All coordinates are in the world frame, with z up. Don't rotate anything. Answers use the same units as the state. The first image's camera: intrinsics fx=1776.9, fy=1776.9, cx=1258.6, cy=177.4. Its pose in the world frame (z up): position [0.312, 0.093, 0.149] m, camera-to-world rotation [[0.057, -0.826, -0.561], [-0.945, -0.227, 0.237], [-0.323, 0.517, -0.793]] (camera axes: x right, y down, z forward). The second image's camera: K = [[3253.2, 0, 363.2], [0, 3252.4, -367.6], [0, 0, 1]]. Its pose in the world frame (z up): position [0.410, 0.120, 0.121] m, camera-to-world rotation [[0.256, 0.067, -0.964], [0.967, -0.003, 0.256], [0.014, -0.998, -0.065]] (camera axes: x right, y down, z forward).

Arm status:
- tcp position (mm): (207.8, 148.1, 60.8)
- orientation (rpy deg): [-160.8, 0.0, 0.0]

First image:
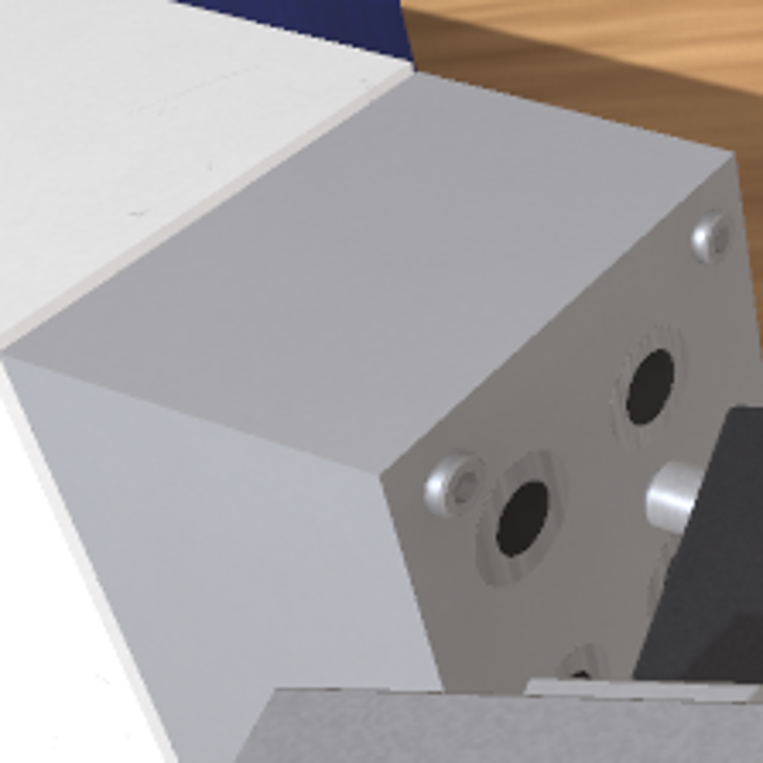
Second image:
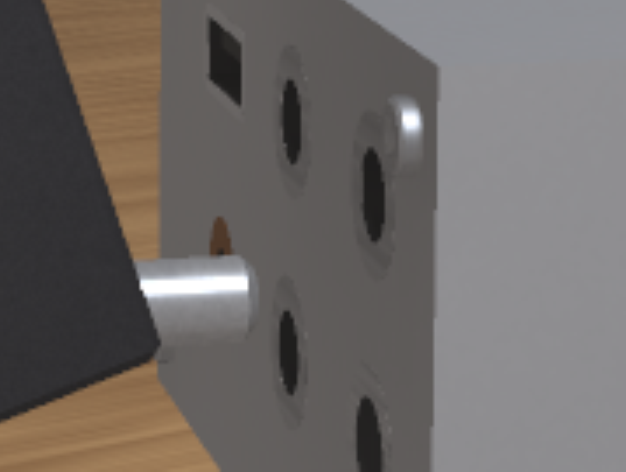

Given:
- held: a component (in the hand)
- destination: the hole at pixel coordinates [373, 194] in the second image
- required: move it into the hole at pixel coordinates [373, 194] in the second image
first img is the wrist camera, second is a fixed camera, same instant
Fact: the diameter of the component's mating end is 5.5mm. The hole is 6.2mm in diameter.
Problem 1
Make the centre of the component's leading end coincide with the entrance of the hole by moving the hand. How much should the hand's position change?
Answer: (-0.4, 8.1, 6.3)
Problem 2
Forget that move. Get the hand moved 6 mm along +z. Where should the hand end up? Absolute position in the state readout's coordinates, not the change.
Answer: (207.8, 148.1, 66.8)
